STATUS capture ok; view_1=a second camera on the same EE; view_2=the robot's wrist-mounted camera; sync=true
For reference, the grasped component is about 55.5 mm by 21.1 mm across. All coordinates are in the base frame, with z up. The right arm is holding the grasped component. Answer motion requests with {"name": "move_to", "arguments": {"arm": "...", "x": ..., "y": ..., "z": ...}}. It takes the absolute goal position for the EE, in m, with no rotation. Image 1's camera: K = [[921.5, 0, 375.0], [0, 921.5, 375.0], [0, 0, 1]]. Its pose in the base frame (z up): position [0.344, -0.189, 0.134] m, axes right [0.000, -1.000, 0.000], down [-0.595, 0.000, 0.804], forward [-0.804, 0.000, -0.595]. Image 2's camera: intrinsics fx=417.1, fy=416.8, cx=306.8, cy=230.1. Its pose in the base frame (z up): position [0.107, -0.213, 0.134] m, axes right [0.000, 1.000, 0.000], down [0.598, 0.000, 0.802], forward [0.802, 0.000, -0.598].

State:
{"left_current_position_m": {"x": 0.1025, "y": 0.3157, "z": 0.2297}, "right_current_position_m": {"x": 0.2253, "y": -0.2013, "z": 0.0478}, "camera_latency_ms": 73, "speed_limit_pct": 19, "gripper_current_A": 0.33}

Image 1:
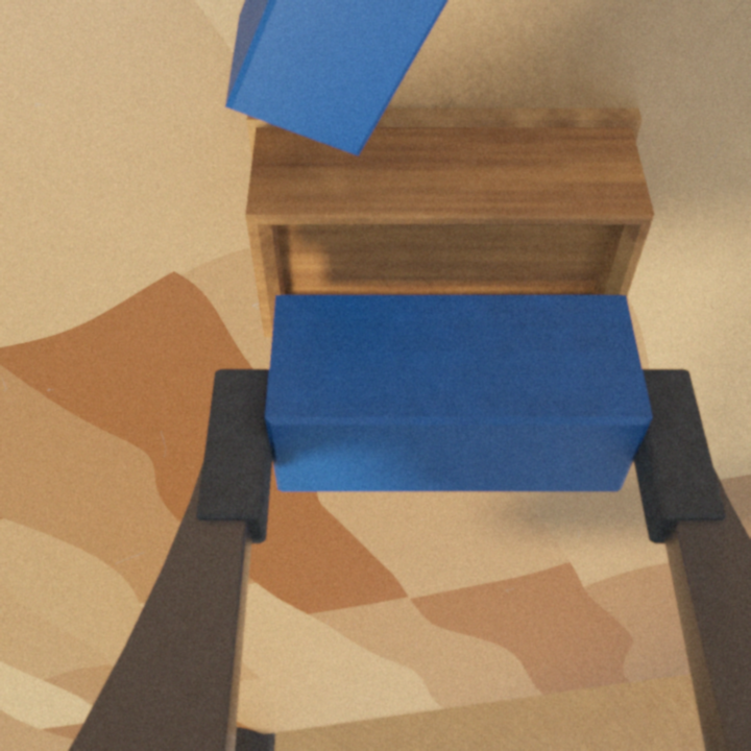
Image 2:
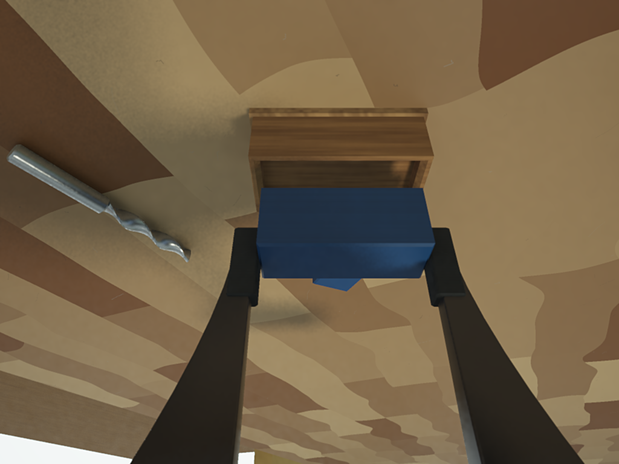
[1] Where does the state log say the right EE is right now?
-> {"x": 0.2253, "y": -0.2013, "z": 0.0478}
